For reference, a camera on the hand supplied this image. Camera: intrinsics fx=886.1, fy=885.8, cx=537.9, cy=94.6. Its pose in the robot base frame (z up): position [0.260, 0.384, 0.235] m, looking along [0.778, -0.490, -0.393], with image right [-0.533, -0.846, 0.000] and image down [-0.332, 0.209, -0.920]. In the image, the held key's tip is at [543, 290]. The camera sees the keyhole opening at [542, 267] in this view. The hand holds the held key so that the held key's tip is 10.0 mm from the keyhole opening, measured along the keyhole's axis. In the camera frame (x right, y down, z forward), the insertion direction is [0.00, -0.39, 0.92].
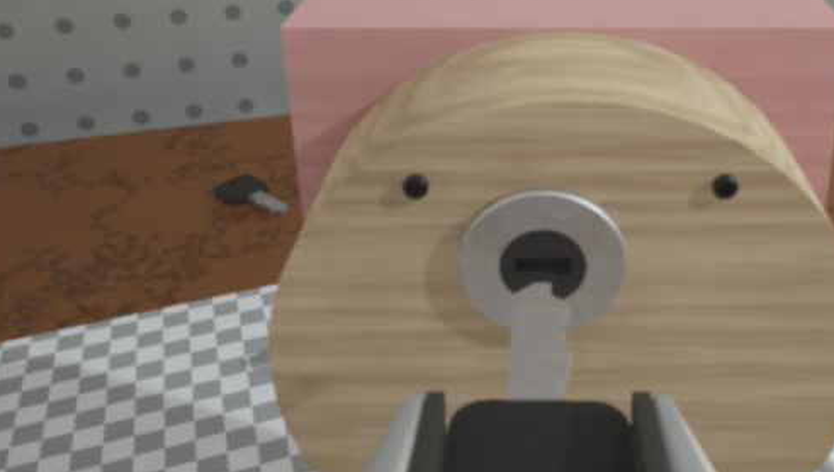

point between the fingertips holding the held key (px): [538, 432]
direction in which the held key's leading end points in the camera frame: [0.02, -0.39, 0.92]
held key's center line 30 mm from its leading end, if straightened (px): [544, 432]
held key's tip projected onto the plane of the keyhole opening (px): [542, 254]
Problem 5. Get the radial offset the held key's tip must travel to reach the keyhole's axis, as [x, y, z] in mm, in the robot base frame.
[0.0, 0.0, -2.5]
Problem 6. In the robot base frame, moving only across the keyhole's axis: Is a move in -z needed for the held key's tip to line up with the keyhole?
yes
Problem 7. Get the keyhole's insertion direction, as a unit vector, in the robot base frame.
[0.85, -0.53, 0.00]
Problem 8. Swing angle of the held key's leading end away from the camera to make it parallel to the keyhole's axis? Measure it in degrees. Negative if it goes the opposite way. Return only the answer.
0
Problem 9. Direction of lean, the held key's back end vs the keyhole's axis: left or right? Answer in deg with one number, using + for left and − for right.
1
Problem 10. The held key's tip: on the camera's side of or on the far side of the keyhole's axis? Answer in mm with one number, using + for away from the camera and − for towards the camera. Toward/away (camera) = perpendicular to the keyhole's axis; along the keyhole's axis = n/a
-2.5
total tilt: 1 deg
